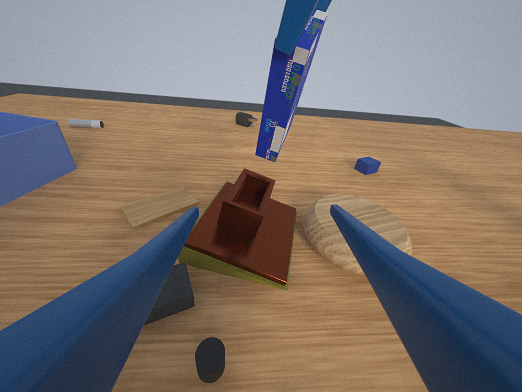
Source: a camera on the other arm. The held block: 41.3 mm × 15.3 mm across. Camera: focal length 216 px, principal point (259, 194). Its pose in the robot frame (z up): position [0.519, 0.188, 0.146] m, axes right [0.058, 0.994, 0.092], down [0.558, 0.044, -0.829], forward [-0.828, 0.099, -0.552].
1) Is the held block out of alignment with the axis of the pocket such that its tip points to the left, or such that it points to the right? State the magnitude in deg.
4° right

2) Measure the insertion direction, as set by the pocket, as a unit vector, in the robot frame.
[-0.06, -0.20, -0.98]

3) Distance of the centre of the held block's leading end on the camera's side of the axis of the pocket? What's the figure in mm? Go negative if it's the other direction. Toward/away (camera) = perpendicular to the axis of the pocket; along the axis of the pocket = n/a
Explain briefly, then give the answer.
Tip at (274, 139), pocket at (252, 189)
Gap along the axis ≈ 49.5 mm
Pushed straight in, it lands at (255, 190)
Its miss has a component of 0.1 px nearer to the camera
Scale that way ≈ 0.63 px/mm
Offset = 0.1 / 0.63 = 0.2 mm
Answer: +0.2

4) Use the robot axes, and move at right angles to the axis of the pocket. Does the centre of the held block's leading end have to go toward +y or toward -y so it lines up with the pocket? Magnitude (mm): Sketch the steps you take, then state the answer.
Move to the right ≈ -2.8 mm, along [0.22, 0.95, -0.21]
Move further from the camera ≈ 0.2 mm, along [-0.97, 0.22, 0.01]
y: -2.8 × 0.95 + 0.2 × 0.22 = -2.6 mm
Answer: 2.6 mm -y

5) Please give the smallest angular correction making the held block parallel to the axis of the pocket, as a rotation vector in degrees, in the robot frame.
[-9, -23, 5]

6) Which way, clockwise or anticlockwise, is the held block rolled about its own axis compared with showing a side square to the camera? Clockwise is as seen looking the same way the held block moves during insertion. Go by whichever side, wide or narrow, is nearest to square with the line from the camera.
Clockwise

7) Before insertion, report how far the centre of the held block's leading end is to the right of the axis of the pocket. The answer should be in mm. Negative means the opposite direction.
+2.8

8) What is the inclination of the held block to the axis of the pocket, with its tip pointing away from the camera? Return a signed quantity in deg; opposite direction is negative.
+25

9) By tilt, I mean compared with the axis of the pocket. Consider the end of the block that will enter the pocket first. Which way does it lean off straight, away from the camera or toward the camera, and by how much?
Away from the camera, 25°

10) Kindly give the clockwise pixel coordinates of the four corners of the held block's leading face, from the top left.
(273, 119), (290, 126), (275, 162), (255, 155)

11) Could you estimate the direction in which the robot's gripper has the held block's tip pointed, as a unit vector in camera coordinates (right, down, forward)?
[-0.13, 0.49, 0.86]

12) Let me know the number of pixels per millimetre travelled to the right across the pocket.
1.1

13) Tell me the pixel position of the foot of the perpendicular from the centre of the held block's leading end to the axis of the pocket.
(270, 138)

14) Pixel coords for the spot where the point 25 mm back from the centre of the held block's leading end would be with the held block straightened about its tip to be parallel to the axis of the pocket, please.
(285, 107)
